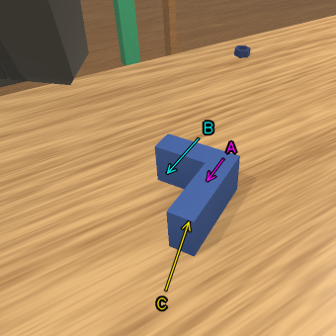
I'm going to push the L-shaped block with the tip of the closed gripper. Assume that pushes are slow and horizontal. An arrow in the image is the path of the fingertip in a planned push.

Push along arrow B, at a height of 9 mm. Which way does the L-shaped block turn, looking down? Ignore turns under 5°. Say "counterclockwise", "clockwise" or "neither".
counterclockwise
